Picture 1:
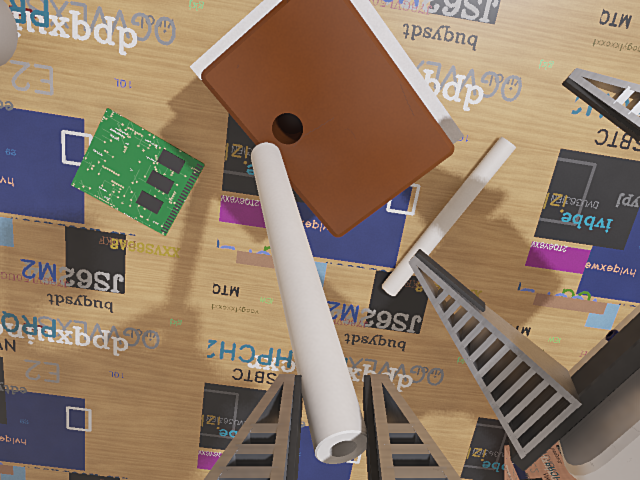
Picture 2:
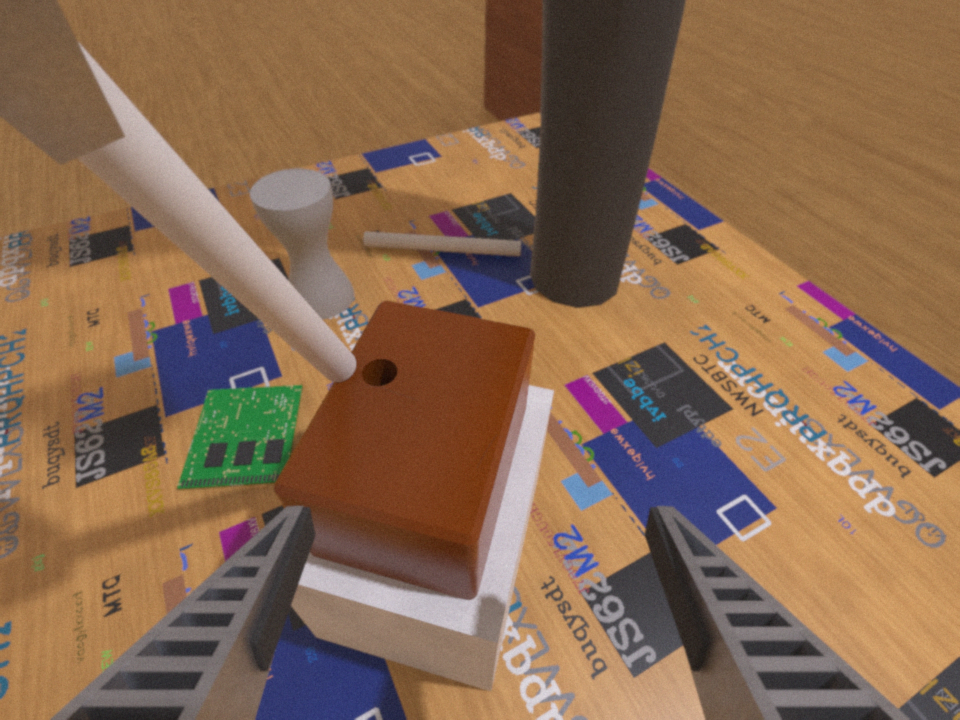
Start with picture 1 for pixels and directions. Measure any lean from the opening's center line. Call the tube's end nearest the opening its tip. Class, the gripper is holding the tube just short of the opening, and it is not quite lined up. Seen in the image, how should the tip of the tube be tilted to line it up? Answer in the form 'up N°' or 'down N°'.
down 17°

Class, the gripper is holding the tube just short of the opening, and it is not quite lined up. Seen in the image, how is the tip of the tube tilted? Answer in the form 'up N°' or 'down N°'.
up 17°

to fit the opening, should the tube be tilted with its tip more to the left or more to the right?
right

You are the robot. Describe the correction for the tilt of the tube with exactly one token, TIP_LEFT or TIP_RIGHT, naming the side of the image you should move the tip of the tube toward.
TIP_RIGHT

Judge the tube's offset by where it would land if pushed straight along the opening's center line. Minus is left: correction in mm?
8 mm

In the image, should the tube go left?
No

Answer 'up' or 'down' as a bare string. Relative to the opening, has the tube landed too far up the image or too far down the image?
down

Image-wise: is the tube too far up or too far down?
Too far down

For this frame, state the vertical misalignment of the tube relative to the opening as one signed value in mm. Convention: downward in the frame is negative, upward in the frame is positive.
-9 mm
